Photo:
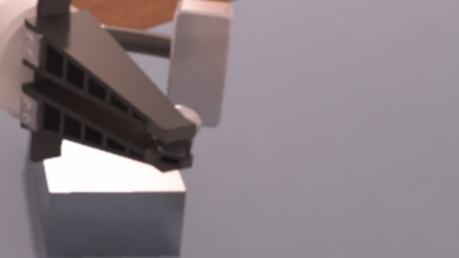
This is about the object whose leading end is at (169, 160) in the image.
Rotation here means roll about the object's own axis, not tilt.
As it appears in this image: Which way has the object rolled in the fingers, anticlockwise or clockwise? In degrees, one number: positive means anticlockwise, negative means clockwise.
-7

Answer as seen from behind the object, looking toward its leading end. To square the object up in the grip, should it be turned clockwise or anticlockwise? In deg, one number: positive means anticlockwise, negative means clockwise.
-7

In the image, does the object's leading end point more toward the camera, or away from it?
Toward
